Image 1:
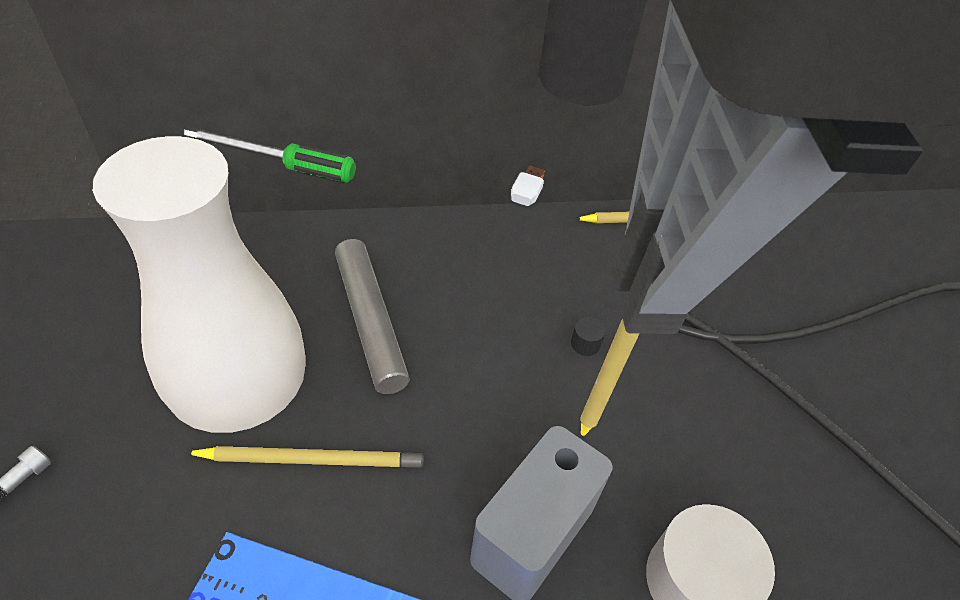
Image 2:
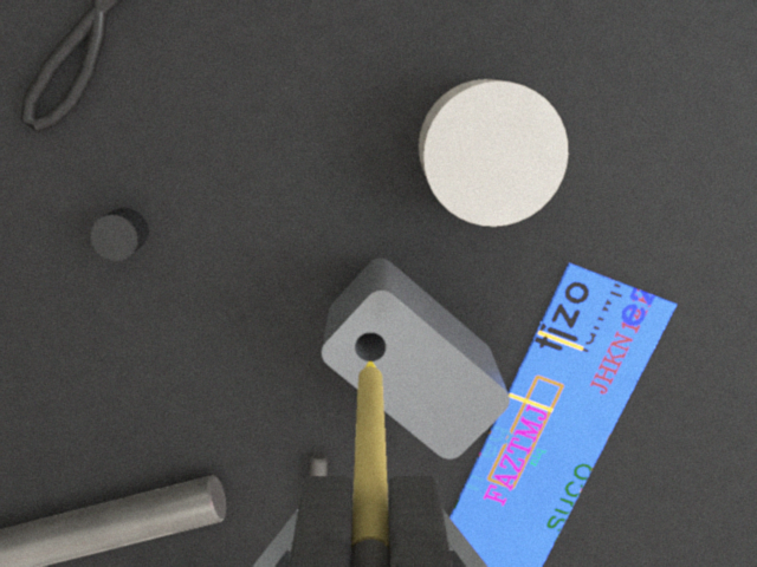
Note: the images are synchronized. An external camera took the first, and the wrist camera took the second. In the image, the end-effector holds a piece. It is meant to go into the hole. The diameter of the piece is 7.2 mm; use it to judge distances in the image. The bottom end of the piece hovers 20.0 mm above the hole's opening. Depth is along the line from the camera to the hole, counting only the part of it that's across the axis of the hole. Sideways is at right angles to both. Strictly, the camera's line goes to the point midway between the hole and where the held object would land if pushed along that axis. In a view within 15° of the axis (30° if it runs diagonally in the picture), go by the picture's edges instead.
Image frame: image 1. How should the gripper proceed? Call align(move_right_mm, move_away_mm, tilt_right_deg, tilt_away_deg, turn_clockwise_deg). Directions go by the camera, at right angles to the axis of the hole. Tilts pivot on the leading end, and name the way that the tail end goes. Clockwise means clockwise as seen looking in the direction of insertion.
align(-2.7, -1.2, -2, -1, 0)
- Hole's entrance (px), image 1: (566, 459)
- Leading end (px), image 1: (581, 437)
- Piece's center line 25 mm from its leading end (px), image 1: (594, 407)
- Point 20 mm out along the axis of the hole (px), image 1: (574, 437)
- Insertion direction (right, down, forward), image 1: [-0.08, 0.63, 0.78]
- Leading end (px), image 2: (370, 360)
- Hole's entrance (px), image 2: (370, 347)
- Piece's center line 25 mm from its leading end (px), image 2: (370, 390)
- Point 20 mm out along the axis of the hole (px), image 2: (370, 369)
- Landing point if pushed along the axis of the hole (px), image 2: (370, 338)
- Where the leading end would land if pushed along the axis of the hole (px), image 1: (573, 458)
